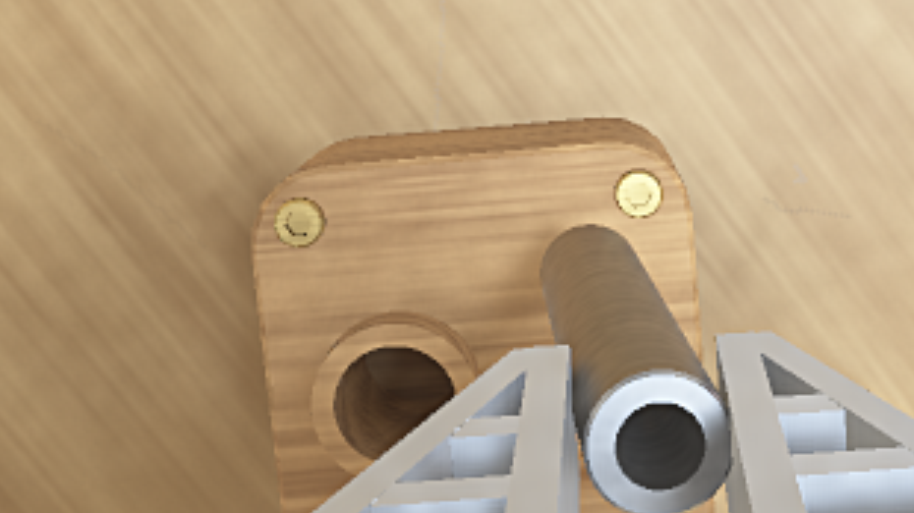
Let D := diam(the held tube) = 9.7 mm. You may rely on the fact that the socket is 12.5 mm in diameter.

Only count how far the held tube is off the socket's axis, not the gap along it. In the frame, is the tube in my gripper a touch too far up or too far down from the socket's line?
up

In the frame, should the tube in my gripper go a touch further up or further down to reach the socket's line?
down

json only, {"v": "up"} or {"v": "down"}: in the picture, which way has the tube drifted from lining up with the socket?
{"v": "up"}

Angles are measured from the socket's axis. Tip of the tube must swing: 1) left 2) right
2

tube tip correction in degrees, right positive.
3.6

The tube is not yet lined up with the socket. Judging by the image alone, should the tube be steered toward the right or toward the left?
Toward the left
